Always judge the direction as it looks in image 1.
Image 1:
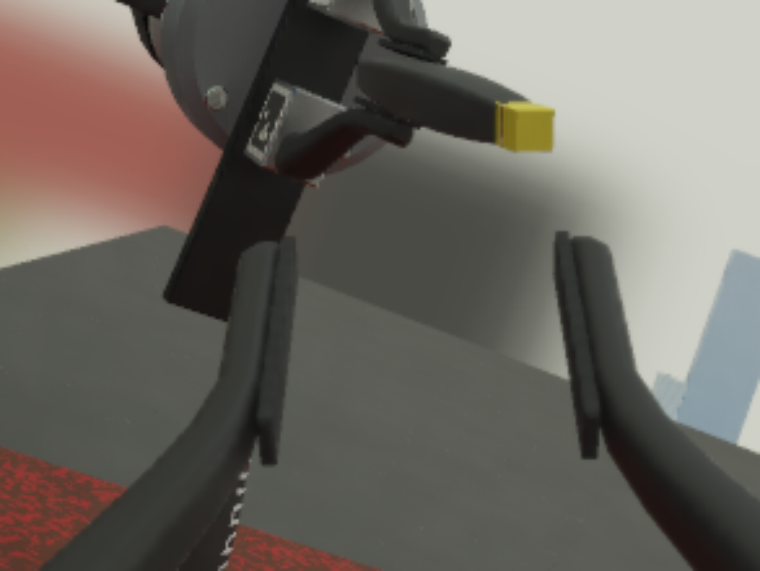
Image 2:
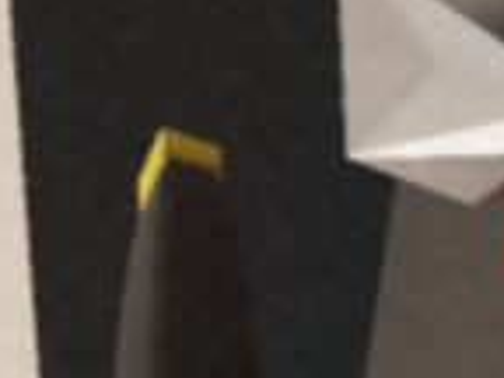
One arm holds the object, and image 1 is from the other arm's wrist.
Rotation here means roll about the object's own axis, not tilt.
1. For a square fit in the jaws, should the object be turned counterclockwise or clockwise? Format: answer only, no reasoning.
Clockwise
